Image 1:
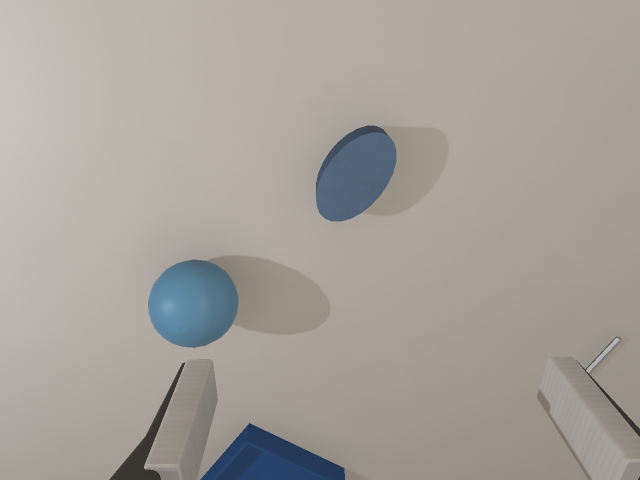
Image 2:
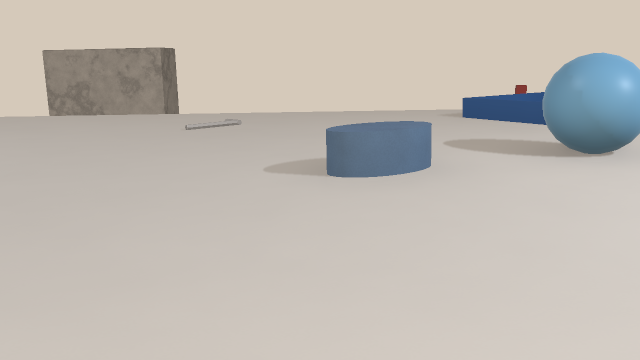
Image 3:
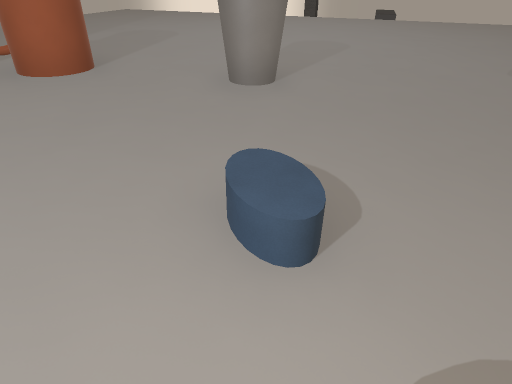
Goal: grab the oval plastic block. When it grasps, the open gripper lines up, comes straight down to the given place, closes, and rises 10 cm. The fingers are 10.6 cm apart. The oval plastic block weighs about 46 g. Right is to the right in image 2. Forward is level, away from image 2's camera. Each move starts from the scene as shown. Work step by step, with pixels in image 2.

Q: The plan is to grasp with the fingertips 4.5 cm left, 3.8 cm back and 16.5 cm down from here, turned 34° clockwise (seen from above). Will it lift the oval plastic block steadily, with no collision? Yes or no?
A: Open fingertips: (272, 135) and (389, 156)
Their height above the table: 1.8 cm
Way in: clear.
The fingers overlap it by 0.6 cm from their tips.
They meet a corner or a slope.
That's too steep for friction to hold.
Answer: No

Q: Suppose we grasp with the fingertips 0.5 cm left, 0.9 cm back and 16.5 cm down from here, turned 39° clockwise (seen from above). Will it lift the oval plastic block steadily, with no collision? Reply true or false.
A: Open fingertips: (345, 127) and (455, 145)
Their height above the table: 1.8 cm
Way in: clear.
The fingers overlap it by 0.6 cm from their tips.
Width at the pads: 3.9 cm
Once gripped, the pads press on it about 5° from head-on.
Weight: about 46 g
Center of mass: (380, 147), 1.0 cm horizontally from the middle of where it's gripped
The pads can hold that.
Answer: true

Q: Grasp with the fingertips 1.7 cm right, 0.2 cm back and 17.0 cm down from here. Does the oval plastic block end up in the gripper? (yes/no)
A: Open fingertips: (342, 139) and (523, 145)
Their height above the table: 1.3 cm
Way in: clear.
The fingers overlap it by 1.2 cm from their tips.
They meet a corner or a slope.
That's too steep for friction to hold.
Answer: no
